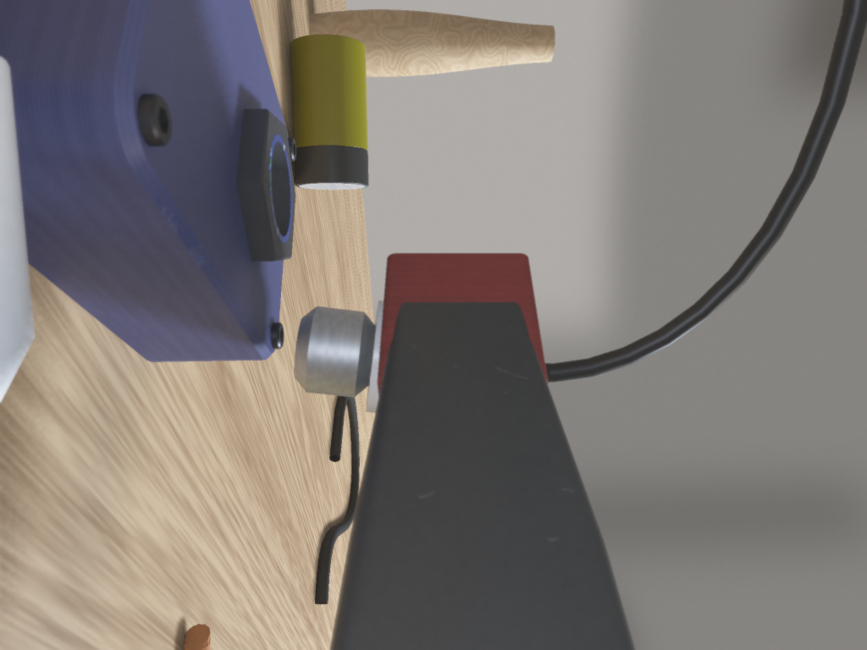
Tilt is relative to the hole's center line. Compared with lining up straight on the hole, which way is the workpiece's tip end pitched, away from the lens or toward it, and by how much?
Toward the lens, 3.6°
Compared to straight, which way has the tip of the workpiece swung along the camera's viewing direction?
Toward the camera
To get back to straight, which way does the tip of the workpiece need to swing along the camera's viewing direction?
Away from the camera
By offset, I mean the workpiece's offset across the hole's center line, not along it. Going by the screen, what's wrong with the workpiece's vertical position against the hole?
It's low
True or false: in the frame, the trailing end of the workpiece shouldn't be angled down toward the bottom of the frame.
True
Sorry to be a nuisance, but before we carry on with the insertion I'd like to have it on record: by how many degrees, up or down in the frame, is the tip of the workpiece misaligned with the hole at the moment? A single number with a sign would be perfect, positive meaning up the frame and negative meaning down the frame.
+7.9°
